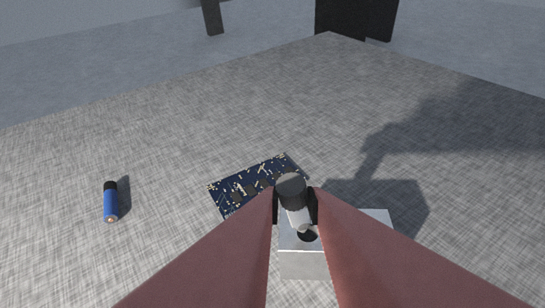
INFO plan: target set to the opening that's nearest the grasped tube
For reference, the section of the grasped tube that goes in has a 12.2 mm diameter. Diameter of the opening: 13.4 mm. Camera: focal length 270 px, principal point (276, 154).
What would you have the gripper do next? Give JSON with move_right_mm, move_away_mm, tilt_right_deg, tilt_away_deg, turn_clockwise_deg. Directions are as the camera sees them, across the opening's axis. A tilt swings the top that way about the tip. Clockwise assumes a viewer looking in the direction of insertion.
{"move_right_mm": 2.7, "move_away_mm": 0.9, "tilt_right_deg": 8, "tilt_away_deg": 5, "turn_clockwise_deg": 0}

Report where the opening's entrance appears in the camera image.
(307, 232)

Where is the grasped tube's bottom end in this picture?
(303, 230)

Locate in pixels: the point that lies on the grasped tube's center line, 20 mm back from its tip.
(298, 212)

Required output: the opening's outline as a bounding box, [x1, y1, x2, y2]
[296, 223, 318, 242]

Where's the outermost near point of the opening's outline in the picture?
(307, 242)

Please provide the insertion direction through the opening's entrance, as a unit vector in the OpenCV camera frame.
[0.05, 0.76, 0.65]

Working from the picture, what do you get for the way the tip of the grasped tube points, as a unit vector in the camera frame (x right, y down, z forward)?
[0.21, 0.70, 0.69]

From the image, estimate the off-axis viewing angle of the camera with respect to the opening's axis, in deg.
33

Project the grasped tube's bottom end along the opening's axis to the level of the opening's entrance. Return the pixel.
(303, 233)

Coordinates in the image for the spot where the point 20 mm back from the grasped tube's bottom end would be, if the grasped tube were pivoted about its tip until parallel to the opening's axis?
(303, 210)
